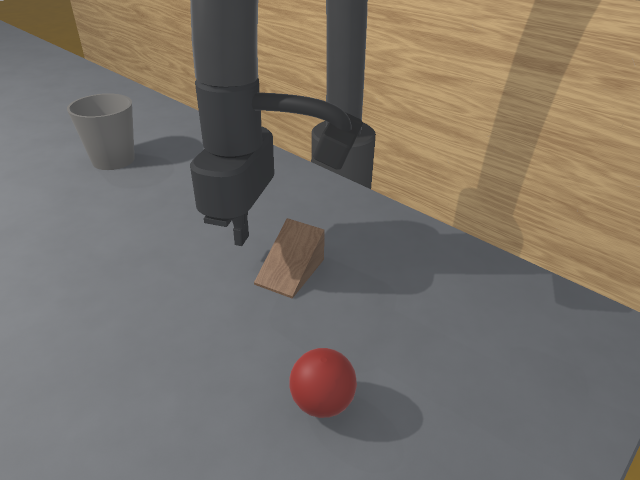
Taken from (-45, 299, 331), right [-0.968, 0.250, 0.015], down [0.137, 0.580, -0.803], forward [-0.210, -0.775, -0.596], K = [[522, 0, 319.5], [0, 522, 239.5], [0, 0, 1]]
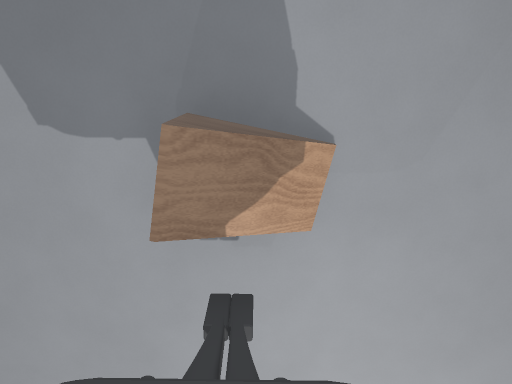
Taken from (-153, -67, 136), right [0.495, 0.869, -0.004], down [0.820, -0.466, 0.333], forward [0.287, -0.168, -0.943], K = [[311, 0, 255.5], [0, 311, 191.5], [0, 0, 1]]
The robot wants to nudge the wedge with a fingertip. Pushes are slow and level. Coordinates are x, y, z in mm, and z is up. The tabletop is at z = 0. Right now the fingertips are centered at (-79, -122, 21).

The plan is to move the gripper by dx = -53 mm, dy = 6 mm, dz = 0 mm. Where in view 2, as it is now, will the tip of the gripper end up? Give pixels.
(176, 198)

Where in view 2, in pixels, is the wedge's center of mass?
(230, 178)

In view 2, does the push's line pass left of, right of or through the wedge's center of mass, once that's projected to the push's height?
Left of it

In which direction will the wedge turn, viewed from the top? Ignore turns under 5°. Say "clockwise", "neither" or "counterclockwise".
clockwise
